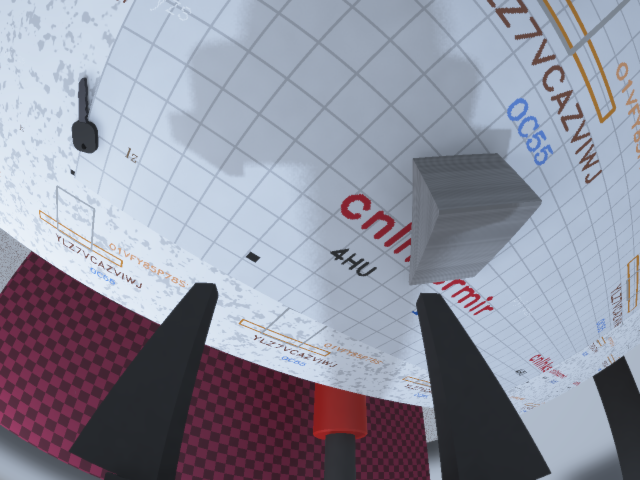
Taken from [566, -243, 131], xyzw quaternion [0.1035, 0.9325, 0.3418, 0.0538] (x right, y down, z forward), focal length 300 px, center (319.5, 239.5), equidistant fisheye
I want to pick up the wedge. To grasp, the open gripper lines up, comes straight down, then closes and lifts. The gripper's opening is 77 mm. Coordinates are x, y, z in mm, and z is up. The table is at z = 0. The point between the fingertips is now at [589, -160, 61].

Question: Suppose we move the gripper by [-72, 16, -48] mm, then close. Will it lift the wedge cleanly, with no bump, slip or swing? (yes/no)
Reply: yes

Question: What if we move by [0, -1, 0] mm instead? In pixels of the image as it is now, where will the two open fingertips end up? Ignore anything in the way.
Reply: [215, 287] and [418, 297]

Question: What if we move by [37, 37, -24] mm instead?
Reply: [202, 305] and [341, 315]

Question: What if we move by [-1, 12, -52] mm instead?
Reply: [256, 228] and [400, 235]

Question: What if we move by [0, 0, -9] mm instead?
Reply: [222, 271] and [414, 280]
